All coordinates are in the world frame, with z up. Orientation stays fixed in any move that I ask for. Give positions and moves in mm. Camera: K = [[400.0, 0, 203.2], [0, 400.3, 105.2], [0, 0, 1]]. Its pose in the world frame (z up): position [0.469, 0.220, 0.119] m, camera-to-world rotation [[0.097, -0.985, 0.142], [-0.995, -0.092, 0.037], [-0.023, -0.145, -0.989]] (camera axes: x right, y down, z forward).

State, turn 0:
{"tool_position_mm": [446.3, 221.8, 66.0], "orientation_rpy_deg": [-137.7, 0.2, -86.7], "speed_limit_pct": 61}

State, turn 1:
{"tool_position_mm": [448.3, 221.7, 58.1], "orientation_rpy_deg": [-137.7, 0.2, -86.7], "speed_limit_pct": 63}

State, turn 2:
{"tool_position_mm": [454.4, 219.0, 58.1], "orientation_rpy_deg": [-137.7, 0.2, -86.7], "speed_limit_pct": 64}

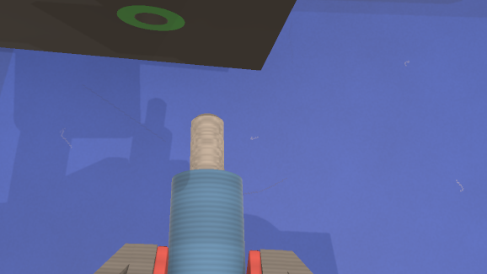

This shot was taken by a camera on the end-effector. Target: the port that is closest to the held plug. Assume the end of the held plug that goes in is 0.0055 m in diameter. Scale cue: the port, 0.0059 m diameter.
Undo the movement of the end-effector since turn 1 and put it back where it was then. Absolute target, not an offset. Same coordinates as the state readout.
[448.3, 221.7, 58.1]
